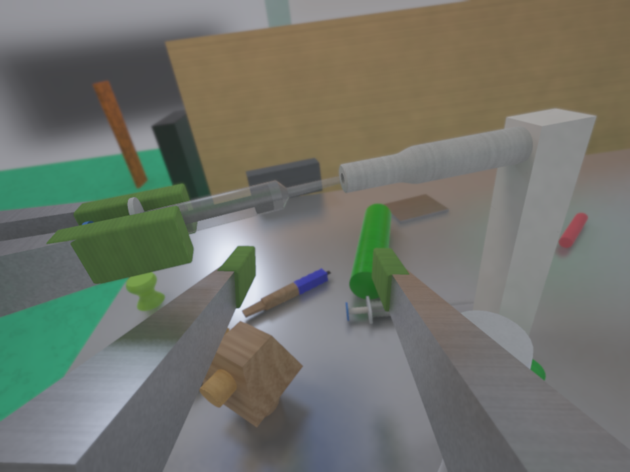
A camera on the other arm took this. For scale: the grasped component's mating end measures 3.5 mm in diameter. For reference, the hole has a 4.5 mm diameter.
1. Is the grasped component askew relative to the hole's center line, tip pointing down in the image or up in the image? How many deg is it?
up, 3°
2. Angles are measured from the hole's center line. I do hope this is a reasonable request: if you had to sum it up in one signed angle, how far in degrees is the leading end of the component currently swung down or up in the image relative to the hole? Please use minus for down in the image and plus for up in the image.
+3°
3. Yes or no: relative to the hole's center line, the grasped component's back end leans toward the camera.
yes
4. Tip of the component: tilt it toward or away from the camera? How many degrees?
Toward, 6°
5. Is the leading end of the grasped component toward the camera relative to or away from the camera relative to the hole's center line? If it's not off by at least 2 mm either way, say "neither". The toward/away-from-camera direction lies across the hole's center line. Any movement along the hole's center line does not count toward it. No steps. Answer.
neither
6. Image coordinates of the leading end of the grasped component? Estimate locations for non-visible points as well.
(339, 179)
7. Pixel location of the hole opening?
(342, 179)
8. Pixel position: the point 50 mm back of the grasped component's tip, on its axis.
(203, 213)
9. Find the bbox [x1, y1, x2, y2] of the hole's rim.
[341, 173, 344, 185]
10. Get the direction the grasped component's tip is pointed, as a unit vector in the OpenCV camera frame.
[0.94, -0.27, 0.21]
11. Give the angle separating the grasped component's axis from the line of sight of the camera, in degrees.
71°
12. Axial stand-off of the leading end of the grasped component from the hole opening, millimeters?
1.5 mm
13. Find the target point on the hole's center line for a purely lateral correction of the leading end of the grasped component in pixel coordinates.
(338, 179)
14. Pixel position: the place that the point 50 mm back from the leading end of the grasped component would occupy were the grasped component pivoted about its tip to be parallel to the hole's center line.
(203, 206)
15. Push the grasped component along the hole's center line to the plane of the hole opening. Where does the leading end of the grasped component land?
(343, 179)
